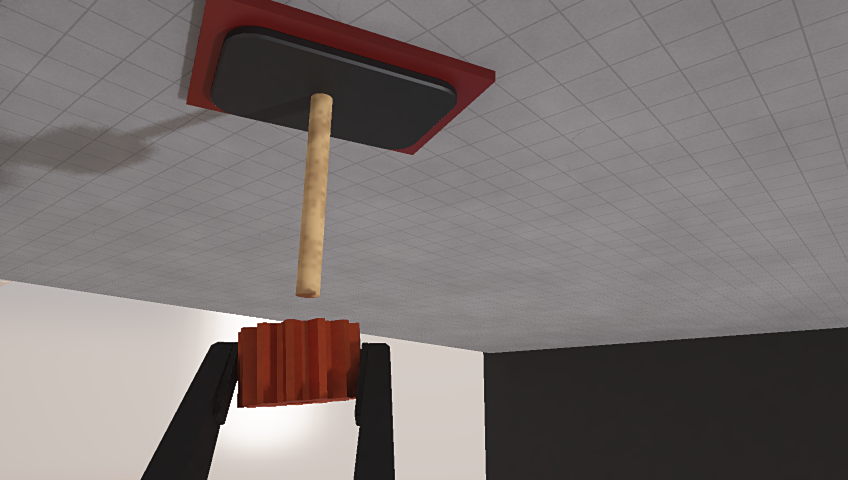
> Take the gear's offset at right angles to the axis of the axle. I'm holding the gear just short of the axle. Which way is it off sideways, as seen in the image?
Left.

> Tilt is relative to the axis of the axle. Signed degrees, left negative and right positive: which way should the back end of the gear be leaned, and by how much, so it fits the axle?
-5°

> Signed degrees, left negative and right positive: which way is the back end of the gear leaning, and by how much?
+5°

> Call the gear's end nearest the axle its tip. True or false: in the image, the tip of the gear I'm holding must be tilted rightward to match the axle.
True
